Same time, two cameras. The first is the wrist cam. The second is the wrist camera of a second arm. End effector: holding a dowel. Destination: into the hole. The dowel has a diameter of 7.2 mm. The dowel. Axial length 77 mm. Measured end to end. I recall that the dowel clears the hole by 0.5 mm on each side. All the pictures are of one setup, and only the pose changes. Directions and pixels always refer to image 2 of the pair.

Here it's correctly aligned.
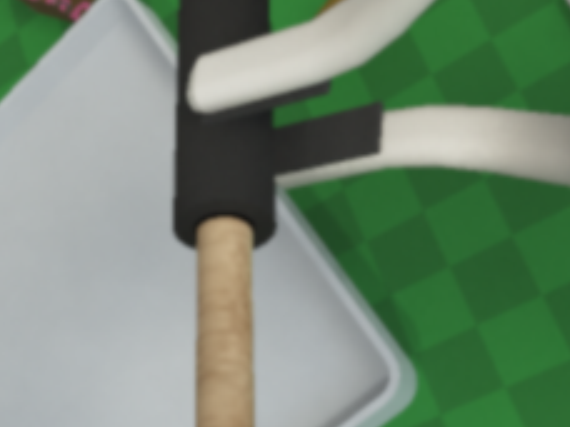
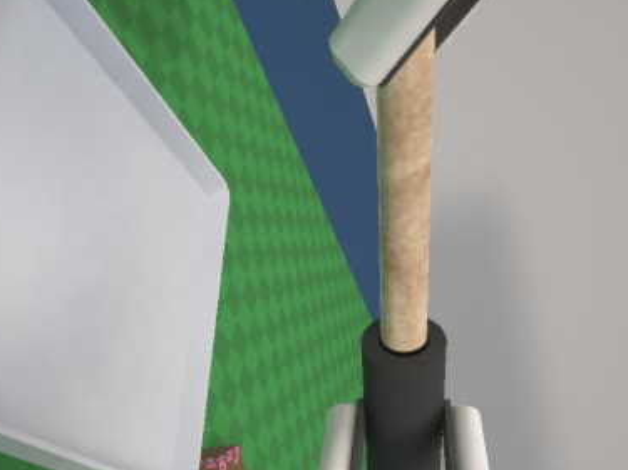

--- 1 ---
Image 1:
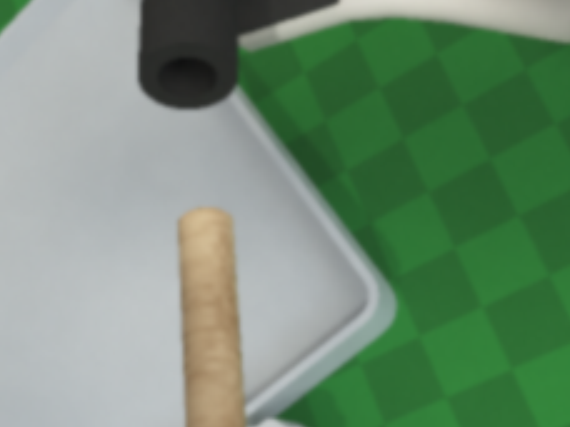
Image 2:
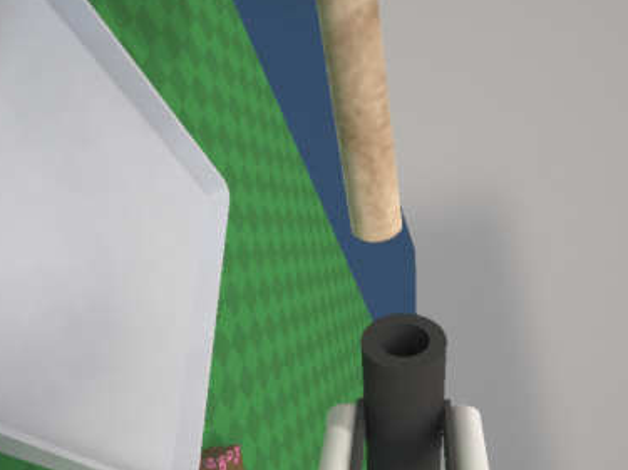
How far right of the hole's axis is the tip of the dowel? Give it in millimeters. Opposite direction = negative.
-4
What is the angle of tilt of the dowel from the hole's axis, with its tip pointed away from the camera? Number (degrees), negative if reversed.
0
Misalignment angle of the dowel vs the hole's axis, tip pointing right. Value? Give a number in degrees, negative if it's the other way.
+5

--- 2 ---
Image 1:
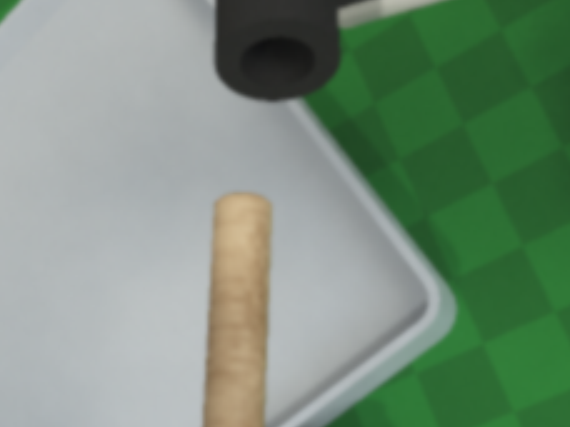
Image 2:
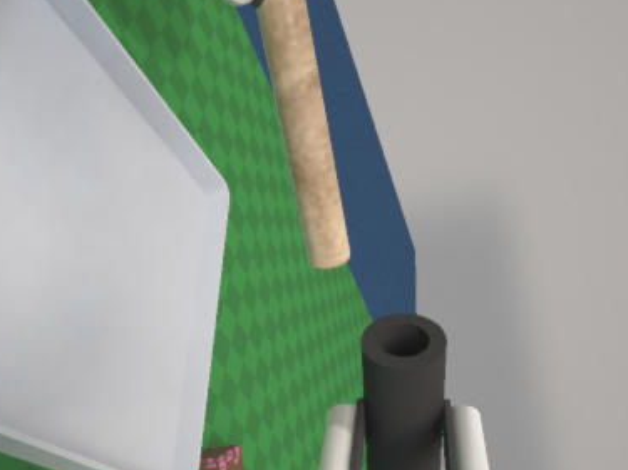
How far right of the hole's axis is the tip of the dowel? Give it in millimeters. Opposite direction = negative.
-12
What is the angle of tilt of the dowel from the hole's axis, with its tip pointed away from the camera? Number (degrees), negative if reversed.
-8
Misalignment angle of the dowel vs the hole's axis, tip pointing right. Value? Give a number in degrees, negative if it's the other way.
+7

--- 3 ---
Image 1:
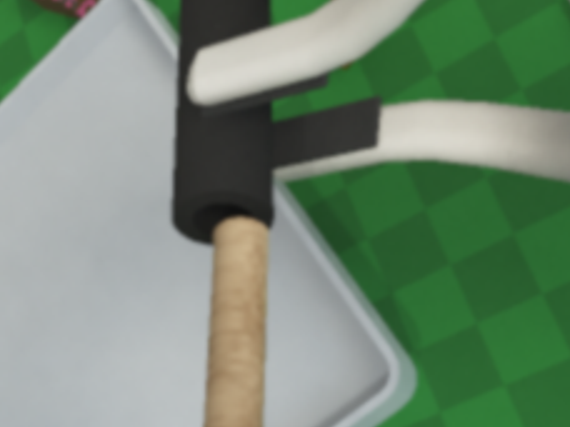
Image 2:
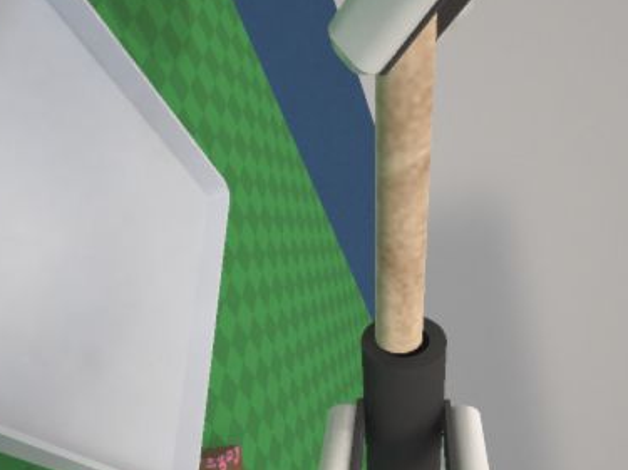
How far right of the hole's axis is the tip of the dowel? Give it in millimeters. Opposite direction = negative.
-1
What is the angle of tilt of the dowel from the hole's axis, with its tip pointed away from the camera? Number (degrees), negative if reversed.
-2
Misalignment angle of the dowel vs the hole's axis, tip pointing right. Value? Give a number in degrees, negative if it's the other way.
-1
